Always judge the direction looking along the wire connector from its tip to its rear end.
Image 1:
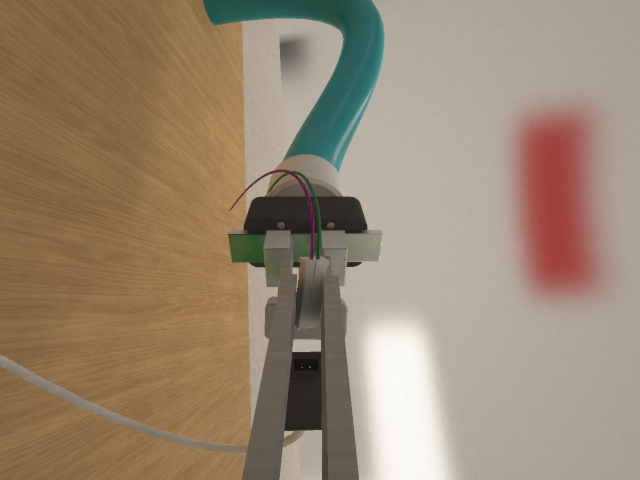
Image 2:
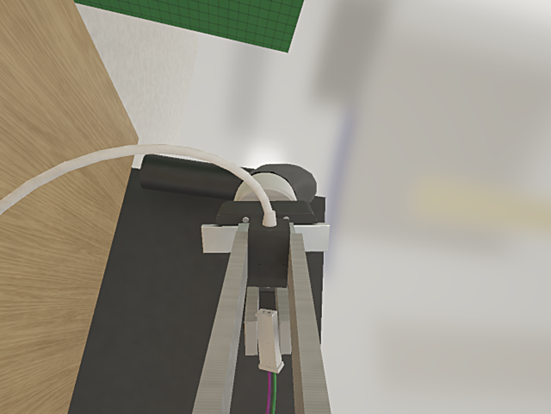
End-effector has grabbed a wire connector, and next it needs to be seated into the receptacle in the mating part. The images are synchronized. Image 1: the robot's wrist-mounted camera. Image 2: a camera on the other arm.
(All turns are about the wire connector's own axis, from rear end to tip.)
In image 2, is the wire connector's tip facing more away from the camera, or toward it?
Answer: Toward

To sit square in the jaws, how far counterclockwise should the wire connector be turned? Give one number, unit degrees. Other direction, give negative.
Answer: 28

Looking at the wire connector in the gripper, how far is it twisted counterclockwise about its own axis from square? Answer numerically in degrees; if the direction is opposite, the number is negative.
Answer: -28

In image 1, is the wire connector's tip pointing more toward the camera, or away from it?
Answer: Away
